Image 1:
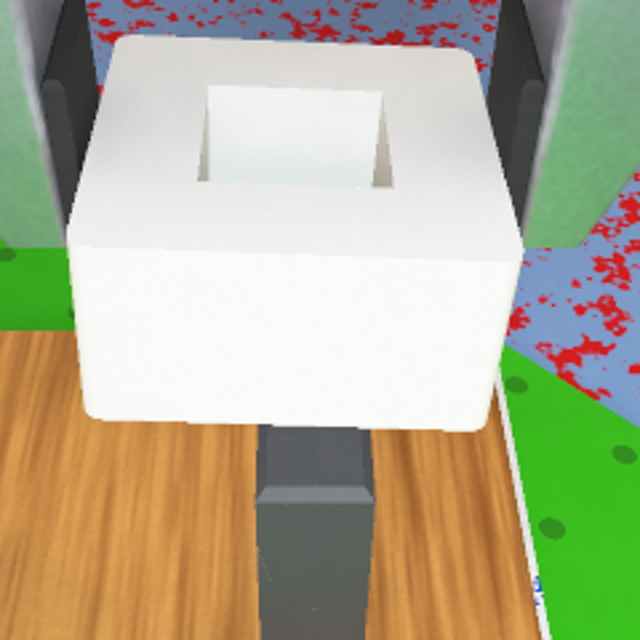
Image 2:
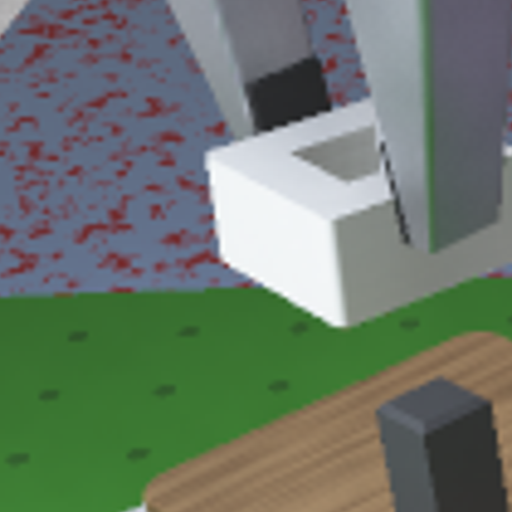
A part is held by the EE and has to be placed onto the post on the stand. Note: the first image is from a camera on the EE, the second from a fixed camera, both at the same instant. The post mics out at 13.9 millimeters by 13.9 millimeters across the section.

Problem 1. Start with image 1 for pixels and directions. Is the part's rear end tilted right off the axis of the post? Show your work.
Leading end at (286, 298)
10 mm back along its center line: (291, 216)
If it were straight, that would be at (286, 219)
The difference has a component of 4.8 px right
At about 10.58 px/mm, that's 4.8 / 10.58 = 0.5 mm
Its rear end leans asin(0.5 / 10) = 3° that way, so its leading end points left
Final answer: yes
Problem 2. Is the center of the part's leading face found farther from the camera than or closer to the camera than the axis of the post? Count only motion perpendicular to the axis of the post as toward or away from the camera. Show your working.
Image 1: leading end at (286, 298), post at (314, 448)
Image 2: leading end at (374, 258), post at (432, 399)
Let g be the gap along the axis, d the offset away from image 1's camera, and s the offset to the right in image 1
s ≈ -3.1 mm
In image 1 it looks 14.9 mm out along the axis: 0.66 g + 0.76 d + 0.01 s = 14.9
In image 2 it looks -5.1 mm across the axis (right is positive): 0.87 d + 0.5 s = -5.1
Solving: g = 27.3 mm, d = -4.1 mm
Final answer: closer
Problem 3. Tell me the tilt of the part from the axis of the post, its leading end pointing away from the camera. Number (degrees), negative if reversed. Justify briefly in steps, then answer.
If it were straight, the part would be seen about 48° from end-on
It's seen about 51° from end-on
Its rear end leans 51 - 48 = 3° farther from the camera, so its leading end points closer to the camera
Final answer: -3
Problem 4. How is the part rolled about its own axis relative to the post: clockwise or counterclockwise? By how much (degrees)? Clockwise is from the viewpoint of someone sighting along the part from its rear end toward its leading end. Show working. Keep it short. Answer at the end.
Across its leading end, its midline runs from (106, 292) to (465, 304)
Matched to the post, that would run from (106, 292) to (465, 304)
So it's rolled about 0°
Final answer: 0°
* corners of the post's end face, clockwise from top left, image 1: (267, 413), (360, 413), (364, 486), (266, 486)
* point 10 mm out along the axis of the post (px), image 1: (315, 390)
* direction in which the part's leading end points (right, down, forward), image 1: [-0.05, 0.76, 0.64]
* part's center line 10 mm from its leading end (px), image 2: (368, 203)
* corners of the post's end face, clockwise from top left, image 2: (384, 402), (440, 375), (479, 396), (423, 423)
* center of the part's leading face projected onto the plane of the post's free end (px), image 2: (401, 402)
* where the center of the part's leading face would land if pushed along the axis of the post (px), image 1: (287, 475)
